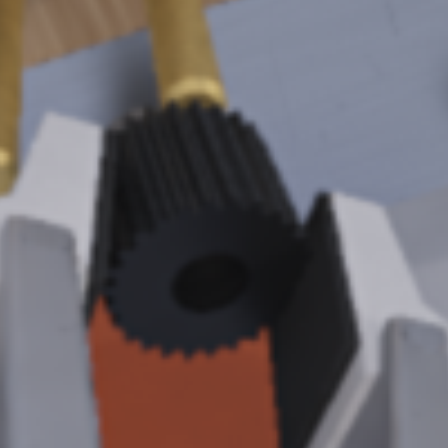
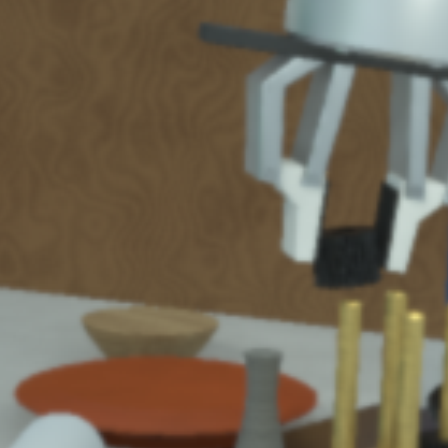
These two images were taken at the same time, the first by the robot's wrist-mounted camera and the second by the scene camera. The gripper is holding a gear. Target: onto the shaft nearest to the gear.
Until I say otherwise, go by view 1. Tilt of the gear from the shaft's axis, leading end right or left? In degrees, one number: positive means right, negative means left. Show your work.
Leading end at (174, 179)
10 mm back along its center line: (192, 232)
If it were straight, that would be at (182, 227)
The difference has a component of 8.9 px right
At about 8.6 px/mm, that's 8.9 / 8.6 = 1.0 mm
Its back end leans asin(1.0 / 10) = 6° that way, so its leading end points left
So: -6
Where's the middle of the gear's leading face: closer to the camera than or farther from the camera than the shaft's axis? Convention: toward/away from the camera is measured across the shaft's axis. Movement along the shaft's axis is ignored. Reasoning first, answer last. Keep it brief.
View 1: leading end at (174, 179), shaft at (195, 111)
View 2: leading end at (348, 282), shaft at (350, 300)
Let g be the gap along the axis, d the offset away from view 1's camera, and s the offset to the right in view 1
s ≈ -4.1 mm
In view 1 it looks 7.7 mm out along the axis: 0.52 g + 0.85 d + 0.02 s = 7.7
In view 2 it looks 6.4 mm out along the axis: 0.98 g + 0.14 d - 0.13 s = 6.4
Solving: g = 5.1 mm, d = 6.0 mm
So: Farther
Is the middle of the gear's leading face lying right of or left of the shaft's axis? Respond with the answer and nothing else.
Left
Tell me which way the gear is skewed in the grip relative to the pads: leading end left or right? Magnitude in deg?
14 deg left
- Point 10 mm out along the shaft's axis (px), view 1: (205, 155)
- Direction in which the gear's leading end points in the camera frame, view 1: [-0.23, -0.66, 0.72]
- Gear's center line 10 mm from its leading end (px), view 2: (345, 255)
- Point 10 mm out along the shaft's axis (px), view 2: (351, 273)
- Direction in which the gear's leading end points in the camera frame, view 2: [0.08, 0.97, 0.23]
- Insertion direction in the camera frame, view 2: [-0.07, 0.97, 0.22]
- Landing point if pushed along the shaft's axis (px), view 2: (347, 296)
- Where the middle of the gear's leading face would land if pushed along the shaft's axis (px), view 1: (170, 156)
